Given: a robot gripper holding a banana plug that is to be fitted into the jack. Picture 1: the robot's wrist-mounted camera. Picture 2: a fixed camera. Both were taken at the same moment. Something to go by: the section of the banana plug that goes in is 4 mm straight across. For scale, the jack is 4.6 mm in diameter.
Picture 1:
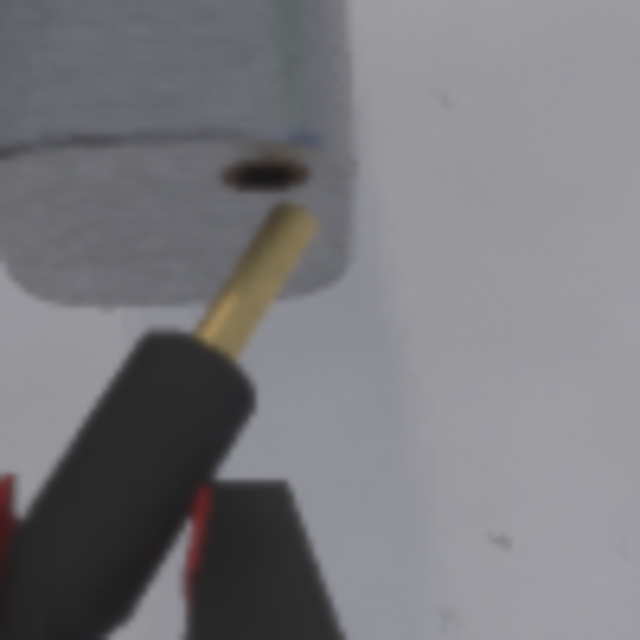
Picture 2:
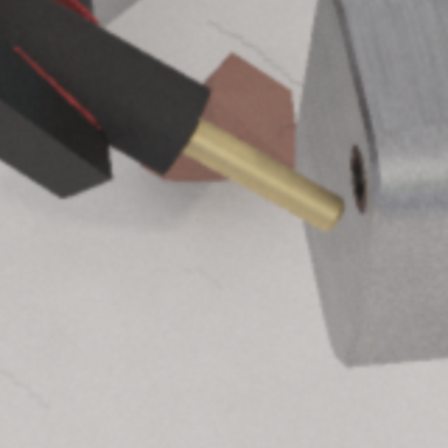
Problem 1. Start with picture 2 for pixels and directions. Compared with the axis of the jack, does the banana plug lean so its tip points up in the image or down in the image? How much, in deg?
33.9° down
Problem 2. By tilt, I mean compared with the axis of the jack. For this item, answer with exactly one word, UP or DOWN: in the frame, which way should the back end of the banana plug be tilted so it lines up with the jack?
DOWN
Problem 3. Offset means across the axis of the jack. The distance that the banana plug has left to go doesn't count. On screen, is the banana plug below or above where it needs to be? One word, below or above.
below
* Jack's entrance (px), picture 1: [264, 175]
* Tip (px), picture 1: [296, 215]
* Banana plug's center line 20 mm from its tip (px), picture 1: [183, 396]
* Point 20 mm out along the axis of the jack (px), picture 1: [274, 418]
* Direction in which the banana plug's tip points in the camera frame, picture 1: [0.42, -0.71, 0.57]
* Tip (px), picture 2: [338, 217]
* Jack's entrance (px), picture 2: [358, 179]
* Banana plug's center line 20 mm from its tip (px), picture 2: [169, 122]
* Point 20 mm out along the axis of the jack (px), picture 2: [166, 195]
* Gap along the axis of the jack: 2.3 mm
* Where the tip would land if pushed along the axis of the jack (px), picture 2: [360, 215]
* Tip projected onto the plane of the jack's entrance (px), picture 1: [295, 189]
